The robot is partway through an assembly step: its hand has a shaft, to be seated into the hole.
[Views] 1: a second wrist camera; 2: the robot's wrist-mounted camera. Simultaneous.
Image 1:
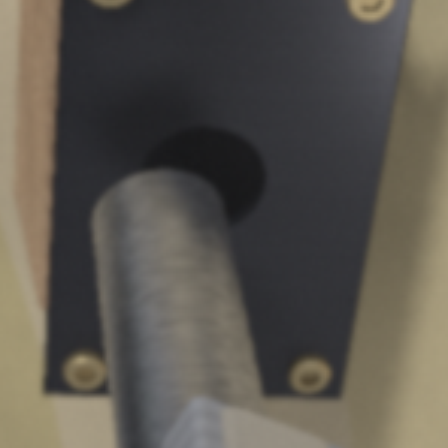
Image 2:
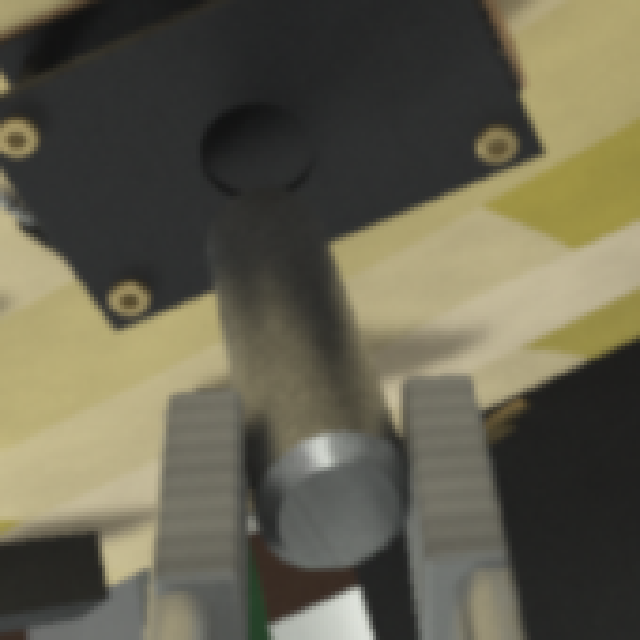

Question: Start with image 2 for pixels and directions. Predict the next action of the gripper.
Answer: Swing the shaft's back end 6.9° to the left and 8.6° further from the camera, pivoting on its leading end. Shift the shaft 0.9 mm to the left and 6.6 mm nearer to the camera. Then slide it straight in.
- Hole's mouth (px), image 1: [203, 181]
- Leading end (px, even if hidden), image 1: [157, 207]
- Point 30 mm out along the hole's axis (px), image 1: [222, 333]
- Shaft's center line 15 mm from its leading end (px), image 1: [171, 301]
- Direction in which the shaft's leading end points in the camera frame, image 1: [-0.17, -0.64, 0.75]
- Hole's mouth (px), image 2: [257, 153]
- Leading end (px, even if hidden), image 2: [264, 233]
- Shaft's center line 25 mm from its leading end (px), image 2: [290, 334]
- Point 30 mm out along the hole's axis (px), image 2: [257, 293]
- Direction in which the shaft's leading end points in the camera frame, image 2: [-0.21, -0.32, 0.92]
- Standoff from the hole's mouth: 9.4 mm
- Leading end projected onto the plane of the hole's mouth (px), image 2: [263, 193]
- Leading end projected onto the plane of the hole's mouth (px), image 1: [154, 164]

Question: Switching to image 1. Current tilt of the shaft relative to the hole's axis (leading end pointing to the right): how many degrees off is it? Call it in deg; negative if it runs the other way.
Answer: -2.9

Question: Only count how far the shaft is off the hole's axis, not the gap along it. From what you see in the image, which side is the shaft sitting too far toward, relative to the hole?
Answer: The left

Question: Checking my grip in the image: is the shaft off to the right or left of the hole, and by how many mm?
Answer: Left, 5.8 mm

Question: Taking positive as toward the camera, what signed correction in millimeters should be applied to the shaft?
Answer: -3.1 mm

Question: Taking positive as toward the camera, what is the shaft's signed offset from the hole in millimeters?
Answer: +3.1 mm
